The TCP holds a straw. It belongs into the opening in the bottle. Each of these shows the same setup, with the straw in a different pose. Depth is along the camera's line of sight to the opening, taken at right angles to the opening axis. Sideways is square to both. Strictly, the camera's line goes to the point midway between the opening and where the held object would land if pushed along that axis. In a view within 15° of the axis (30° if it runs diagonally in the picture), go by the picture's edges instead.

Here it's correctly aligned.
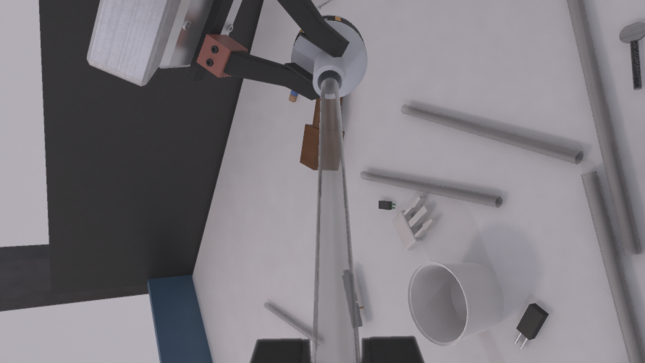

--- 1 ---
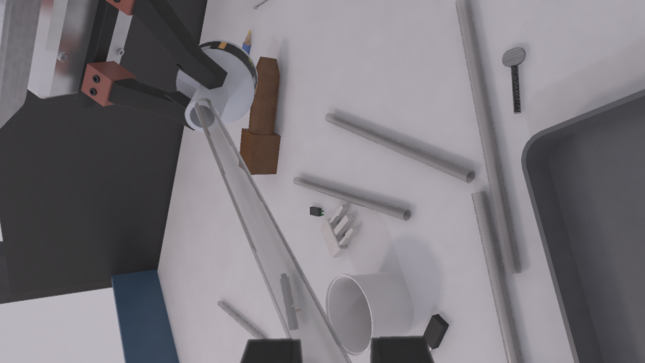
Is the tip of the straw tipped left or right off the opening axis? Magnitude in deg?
Left, 13.6 degrees
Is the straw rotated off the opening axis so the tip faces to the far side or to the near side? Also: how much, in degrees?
Far side, 14.1 degrees
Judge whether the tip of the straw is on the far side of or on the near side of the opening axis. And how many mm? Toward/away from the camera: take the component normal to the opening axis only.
Near side, 10 mm
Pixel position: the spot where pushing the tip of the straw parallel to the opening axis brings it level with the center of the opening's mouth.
(207, 99)
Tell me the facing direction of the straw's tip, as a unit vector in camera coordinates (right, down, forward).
[-0.36, -0.45, 0.82]
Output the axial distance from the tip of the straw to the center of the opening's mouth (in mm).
9 mm

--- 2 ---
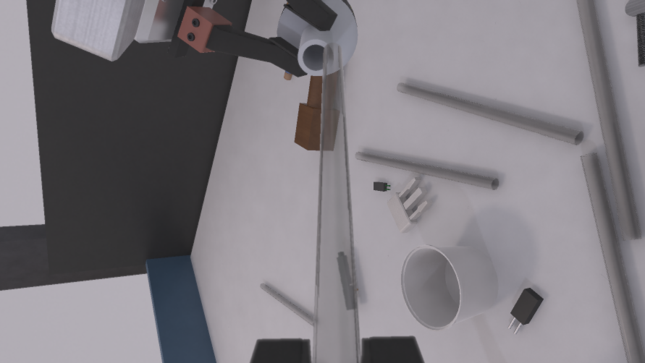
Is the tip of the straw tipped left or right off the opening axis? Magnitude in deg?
Right, 0.2 degrees
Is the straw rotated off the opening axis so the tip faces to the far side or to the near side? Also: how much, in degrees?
Near side, 3.4 degrees
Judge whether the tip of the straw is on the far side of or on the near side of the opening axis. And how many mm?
Near side, 3 mm
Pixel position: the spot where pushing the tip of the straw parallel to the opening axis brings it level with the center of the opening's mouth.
(332, 51)
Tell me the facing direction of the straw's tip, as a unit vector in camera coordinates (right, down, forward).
[0.01, -0.61, 0.79]
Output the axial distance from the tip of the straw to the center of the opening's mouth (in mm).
1 mm

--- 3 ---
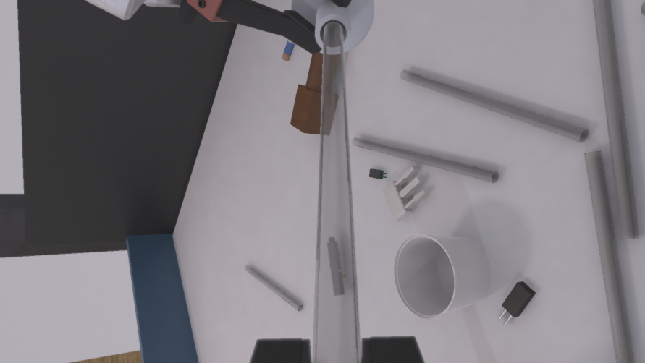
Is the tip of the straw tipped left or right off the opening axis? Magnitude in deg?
Right, 0.5 degrees
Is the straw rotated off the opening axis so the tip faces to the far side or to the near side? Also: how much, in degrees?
Near side, 5.2 degrees
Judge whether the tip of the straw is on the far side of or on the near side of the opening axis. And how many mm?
Near side, 2 mm
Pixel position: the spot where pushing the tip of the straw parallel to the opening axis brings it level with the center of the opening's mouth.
(333, 29)
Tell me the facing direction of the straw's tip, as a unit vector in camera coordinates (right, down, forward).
[0.01, -0.65, 0.76]
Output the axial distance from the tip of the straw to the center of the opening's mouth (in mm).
2 mm

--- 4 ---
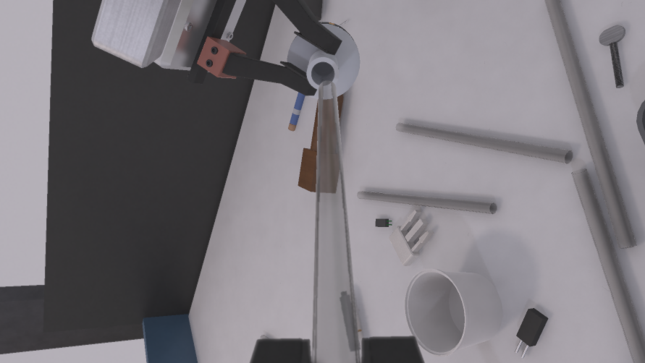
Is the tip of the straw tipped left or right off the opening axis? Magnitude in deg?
Left, 0.6 degrees
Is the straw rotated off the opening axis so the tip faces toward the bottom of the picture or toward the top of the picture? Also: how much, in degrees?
Up, 6.1 degrees
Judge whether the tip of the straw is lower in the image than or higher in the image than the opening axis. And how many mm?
Lower, 4 mm
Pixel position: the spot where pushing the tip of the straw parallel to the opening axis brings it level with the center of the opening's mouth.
(327, 82)
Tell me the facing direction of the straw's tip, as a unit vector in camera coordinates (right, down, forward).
[-0.01, -0.51, 0.86]
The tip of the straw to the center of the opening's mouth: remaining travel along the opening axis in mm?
Can't tell exactly when looking along the axis: probably 9 to 33 mm. A look from the side would settle it.

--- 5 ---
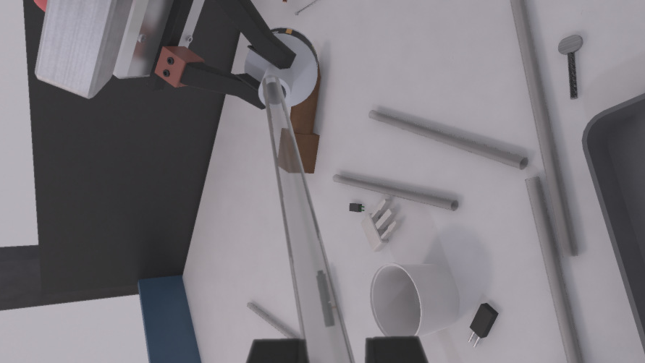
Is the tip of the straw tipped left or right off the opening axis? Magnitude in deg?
Left, 9.4 degrees
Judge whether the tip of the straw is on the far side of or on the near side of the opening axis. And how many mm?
Near side, 10 mm
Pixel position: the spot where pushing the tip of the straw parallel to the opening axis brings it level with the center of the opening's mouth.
(275, 73)
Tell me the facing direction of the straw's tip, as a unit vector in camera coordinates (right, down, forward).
[-0.17, -0.52, 0.83]
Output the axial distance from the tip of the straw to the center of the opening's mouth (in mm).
17 mm

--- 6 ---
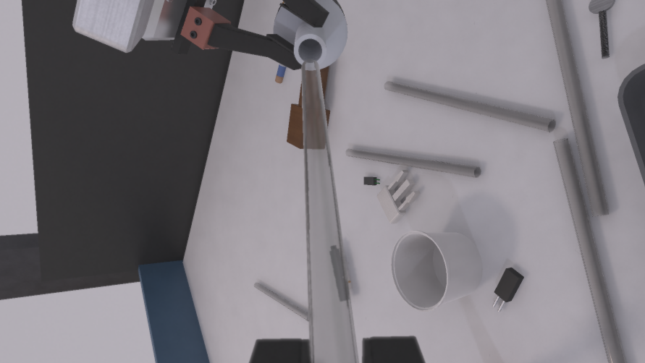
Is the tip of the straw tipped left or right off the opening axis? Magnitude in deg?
Left, 1.8 degrees
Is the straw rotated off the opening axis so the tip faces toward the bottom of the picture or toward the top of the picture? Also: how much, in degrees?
Up, 1.8 degrees
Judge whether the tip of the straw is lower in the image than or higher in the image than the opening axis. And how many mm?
Lower, 2 mm
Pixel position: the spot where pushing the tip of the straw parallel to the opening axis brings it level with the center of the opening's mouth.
(310, 54)
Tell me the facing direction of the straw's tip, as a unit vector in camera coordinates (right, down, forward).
[-0.06, -0.57, 0.82]
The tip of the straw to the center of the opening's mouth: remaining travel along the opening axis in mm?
Can't tell exactly when looking along the axis: probably 14 to 38 mm. A look from the side would settle it.

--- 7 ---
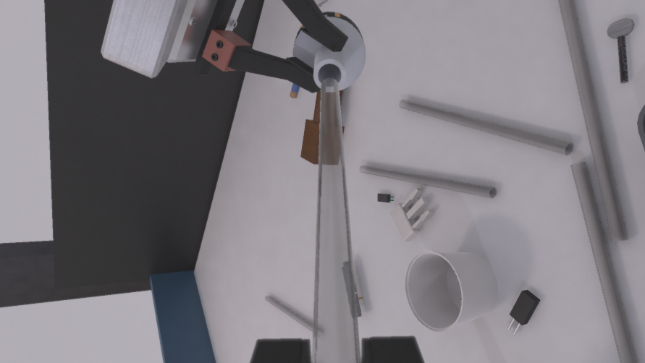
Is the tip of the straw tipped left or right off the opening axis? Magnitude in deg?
Left, 0.1 degrees
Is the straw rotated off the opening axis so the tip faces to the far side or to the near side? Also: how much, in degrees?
Far side, 0.2 degrees
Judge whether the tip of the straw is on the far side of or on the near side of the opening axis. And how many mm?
0 mm
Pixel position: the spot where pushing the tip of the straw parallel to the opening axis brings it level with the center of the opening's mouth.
(329, 74)
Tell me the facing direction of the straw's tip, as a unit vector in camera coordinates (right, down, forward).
[0.00, -0.52, 0.85]
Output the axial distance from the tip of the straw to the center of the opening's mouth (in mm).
19 mm
